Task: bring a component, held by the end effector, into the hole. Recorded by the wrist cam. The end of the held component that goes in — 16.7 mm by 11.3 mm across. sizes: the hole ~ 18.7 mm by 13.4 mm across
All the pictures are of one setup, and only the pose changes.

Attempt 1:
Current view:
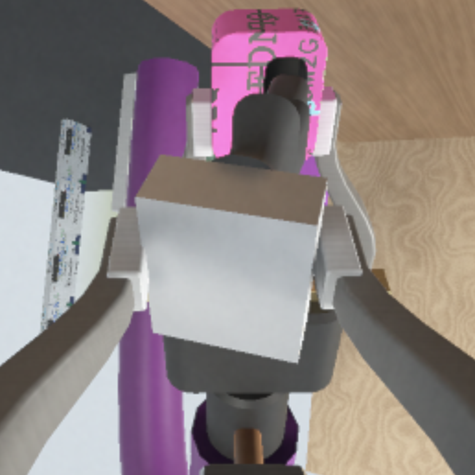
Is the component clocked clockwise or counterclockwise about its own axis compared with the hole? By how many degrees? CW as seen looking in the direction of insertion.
0 degrees
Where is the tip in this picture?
(288, 100)
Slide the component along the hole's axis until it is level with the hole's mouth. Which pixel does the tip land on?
(285, 82)
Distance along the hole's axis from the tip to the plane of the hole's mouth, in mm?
12 mm

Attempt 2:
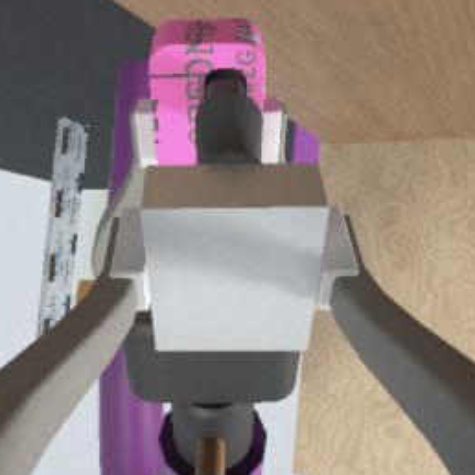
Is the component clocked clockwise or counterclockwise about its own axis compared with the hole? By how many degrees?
0 degrees
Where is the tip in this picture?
(225, 104)
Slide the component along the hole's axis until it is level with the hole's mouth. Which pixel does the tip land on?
(224, 97)
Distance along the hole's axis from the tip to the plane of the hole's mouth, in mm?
5 mm

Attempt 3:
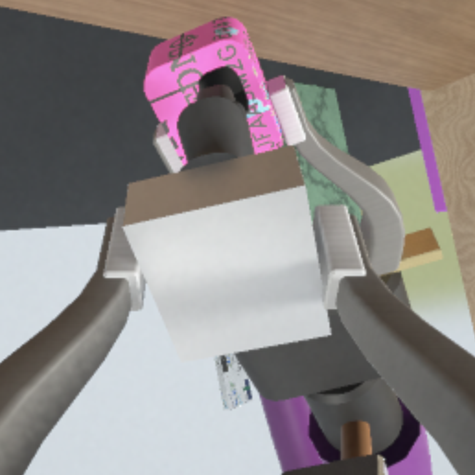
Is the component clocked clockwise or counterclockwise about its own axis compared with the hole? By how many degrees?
Clockwise, 9 degrees
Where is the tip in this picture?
(218, 110)
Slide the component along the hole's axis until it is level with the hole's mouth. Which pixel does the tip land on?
(217, 95)
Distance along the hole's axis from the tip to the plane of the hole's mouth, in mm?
10 mm

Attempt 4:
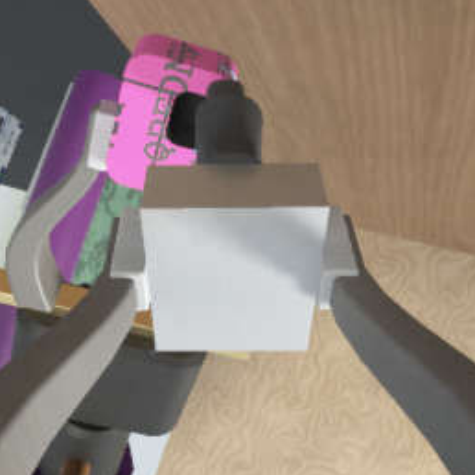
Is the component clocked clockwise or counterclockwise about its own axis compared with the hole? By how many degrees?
Counterclockwise, 17 degrees
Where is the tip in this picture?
(225, 104)
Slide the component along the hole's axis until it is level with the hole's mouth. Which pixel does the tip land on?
(225, 103)
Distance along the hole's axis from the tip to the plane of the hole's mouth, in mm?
1 mm

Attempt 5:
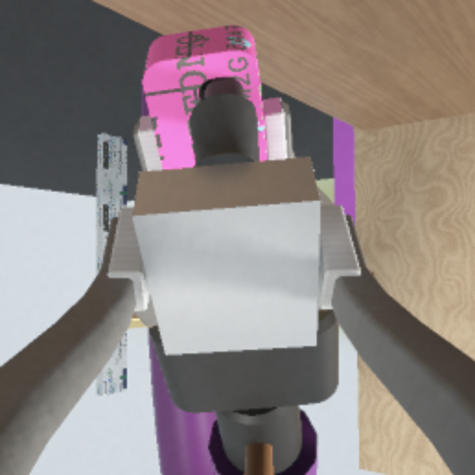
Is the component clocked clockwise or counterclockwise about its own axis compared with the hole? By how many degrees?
Clockwise, 2 degrees
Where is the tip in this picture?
(225, 104)
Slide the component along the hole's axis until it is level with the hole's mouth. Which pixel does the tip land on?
(225, 101)
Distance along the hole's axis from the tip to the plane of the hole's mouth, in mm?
2 mm

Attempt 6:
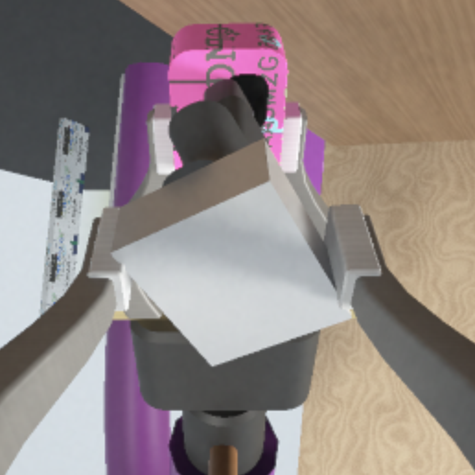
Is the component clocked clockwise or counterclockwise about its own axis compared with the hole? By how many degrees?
Counterclockwise, 29 degrees
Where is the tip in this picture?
(228, 104)
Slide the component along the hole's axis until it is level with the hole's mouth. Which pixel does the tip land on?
(228, 104)
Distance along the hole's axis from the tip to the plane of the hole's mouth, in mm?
0 mm

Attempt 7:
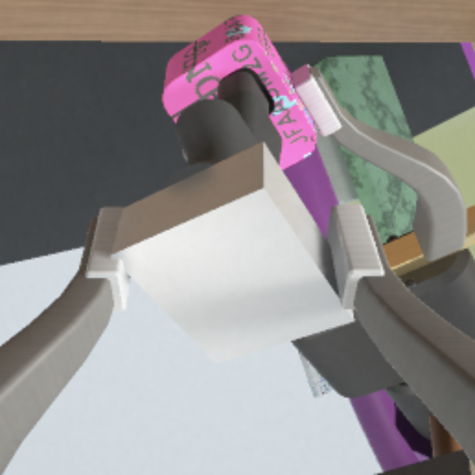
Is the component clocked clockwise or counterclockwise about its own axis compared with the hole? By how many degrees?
Clockwise, 2 degrees
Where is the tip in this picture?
(243, 97)
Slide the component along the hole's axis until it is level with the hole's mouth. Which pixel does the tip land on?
(243, 93)
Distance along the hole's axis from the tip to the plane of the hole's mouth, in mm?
2 mm

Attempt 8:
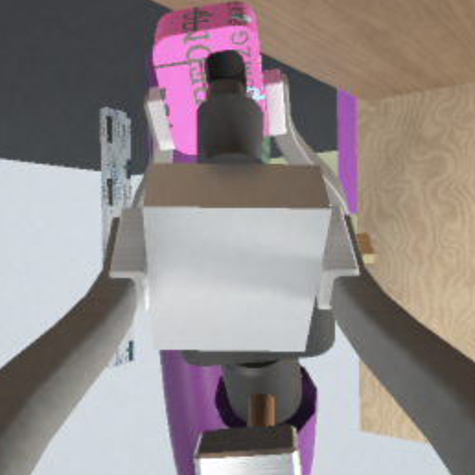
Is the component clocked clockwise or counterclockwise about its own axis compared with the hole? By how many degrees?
Clockwise, 10 degrees
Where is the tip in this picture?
(225, 104)
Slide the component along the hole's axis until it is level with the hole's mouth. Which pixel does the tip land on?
(223, 69)
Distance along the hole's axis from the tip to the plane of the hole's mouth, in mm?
23 mm
